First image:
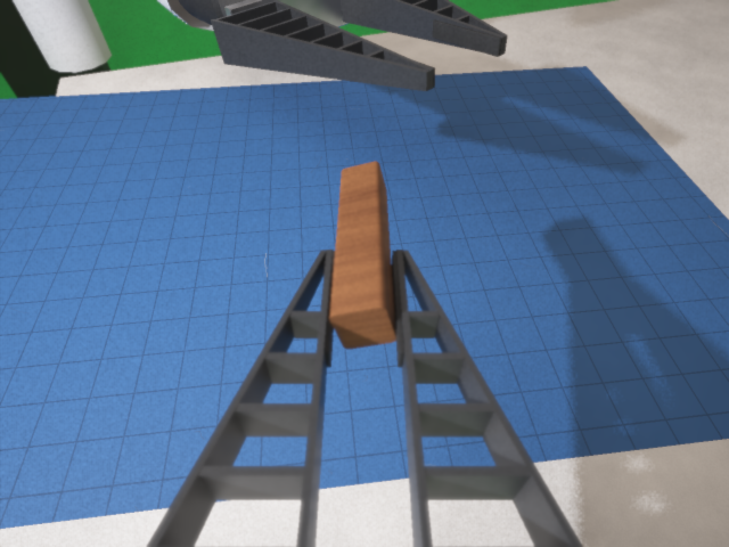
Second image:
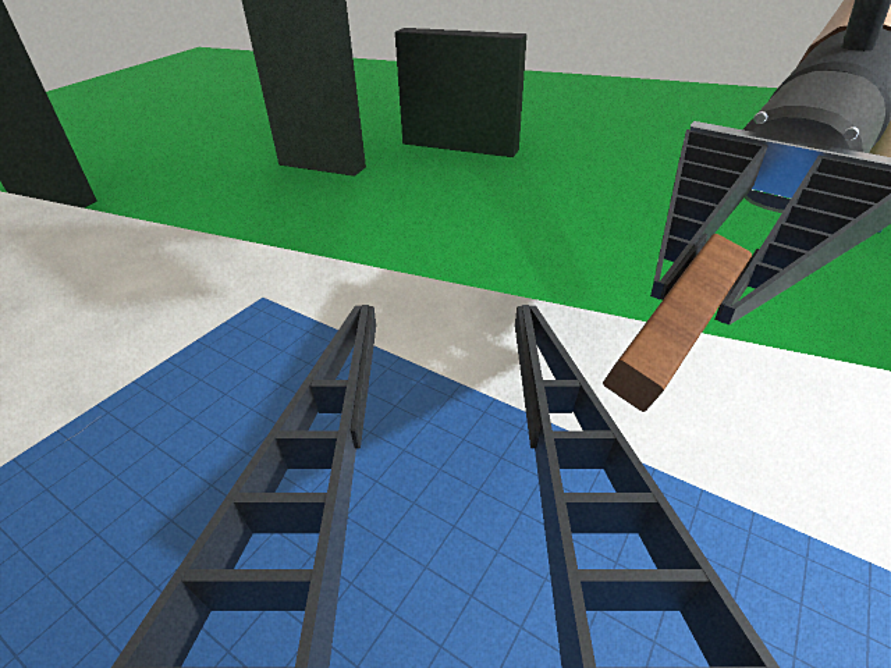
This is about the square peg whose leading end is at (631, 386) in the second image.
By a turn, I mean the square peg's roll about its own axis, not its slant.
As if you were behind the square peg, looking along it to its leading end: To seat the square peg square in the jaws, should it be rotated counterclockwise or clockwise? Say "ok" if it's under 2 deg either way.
Clockwise
